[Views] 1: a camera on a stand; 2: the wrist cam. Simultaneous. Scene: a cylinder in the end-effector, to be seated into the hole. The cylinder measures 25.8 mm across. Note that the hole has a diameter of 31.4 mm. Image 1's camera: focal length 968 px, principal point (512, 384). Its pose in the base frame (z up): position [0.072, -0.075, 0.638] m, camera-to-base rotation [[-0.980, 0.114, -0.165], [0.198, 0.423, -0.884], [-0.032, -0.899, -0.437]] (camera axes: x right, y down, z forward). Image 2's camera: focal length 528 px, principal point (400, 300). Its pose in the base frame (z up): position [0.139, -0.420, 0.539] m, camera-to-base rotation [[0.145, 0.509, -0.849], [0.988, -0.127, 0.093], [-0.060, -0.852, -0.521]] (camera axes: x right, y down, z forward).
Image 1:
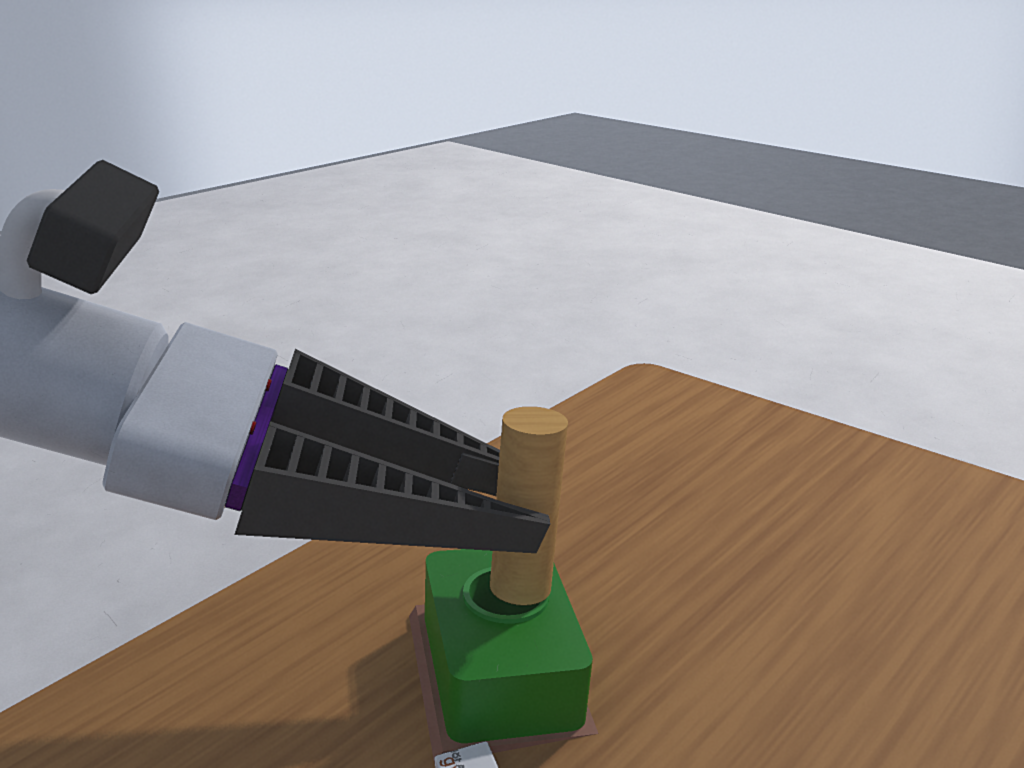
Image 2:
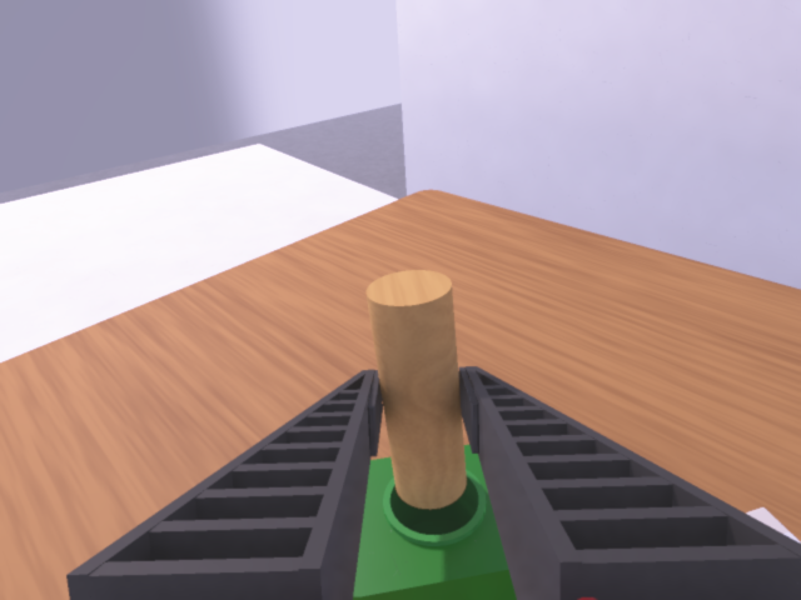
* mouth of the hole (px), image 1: (506, 591)
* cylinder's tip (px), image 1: (520, 586)
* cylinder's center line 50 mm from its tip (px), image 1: (529, 482)
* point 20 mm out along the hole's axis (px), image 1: (508, 552)
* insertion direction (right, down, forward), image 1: [-0.06, 0.91, 0.42]
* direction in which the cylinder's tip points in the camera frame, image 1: [-0.07, 0.92, 0.39]
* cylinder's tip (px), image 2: (430, 481)
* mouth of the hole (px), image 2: (434, 497)
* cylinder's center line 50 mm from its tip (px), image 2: (417, 364)
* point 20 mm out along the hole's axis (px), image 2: (431, 454)
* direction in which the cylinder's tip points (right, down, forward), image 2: [0.11, 0.90, 0.43]
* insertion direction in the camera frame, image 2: [0.07, 0.89, 0.44]
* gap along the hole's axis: 2 mm
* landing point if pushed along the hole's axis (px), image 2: (431, 485)
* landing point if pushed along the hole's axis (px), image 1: (520, 590)

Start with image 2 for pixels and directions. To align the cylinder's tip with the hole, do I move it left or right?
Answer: right

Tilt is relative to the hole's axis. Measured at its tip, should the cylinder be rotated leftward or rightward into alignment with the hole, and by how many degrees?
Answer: Leftward, 2.1°

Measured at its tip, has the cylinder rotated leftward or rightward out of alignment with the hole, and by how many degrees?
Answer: Rightward, 2.1°

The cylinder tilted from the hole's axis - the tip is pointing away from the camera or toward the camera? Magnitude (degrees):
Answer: toward, 1.0 degrees

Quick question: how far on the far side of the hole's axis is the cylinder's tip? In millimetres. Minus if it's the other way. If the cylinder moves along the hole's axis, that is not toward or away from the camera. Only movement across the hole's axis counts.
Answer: 6

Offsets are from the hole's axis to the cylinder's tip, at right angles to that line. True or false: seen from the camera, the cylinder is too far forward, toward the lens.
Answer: False
